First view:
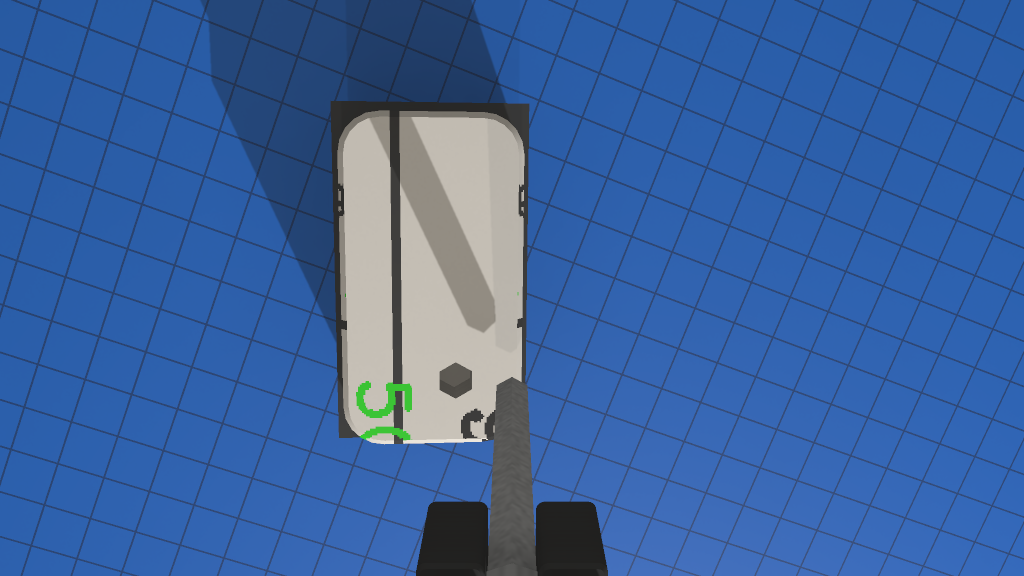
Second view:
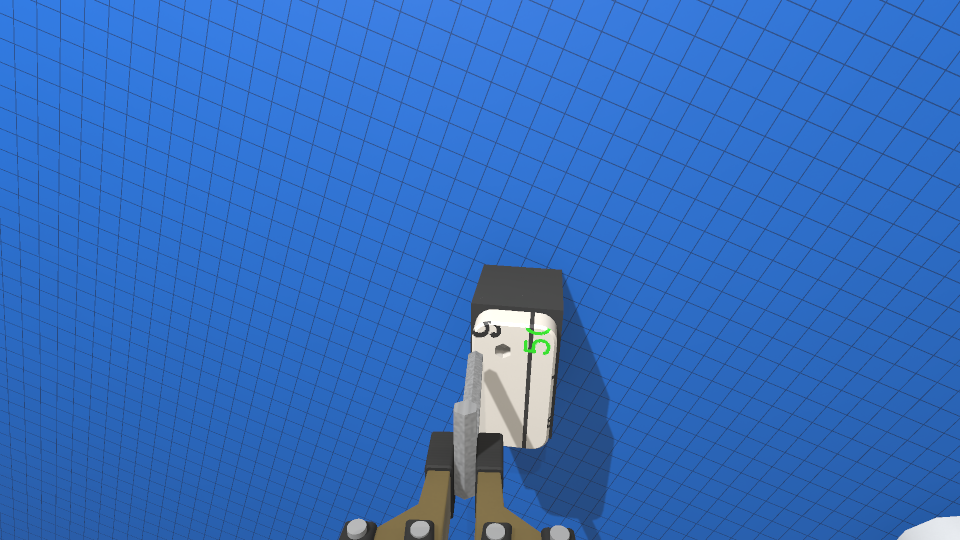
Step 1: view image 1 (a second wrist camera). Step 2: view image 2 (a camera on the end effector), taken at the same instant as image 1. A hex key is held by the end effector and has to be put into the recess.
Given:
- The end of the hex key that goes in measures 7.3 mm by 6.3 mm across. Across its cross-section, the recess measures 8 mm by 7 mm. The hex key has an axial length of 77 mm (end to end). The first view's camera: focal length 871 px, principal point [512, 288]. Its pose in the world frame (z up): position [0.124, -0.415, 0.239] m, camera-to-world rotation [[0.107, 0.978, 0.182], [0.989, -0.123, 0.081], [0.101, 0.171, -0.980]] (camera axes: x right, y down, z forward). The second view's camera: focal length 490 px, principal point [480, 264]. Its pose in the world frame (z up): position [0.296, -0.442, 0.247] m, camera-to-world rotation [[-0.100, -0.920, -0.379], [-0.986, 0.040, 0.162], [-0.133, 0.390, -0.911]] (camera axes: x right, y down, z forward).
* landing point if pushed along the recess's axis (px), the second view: [478, 347]
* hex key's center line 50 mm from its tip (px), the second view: [469, 430]
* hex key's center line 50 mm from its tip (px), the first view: [512, 513]
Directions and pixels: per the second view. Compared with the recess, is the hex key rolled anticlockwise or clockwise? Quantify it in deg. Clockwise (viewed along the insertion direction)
anticlockwise, 1°
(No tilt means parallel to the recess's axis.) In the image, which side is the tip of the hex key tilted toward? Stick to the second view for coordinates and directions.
Left
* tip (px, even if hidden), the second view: [475, 357]
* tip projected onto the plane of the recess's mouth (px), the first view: [508, 382]
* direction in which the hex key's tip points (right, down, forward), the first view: [0.00, -0.25, 0.97]
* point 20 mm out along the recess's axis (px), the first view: [459, 409]
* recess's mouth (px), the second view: [502, 351]
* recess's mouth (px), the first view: [455, 380]
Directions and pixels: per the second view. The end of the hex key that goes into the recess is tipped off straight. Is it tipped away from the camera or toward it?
away
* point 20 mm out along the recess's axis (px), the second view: [498, 377]
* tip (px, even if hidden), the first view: [512, 392]
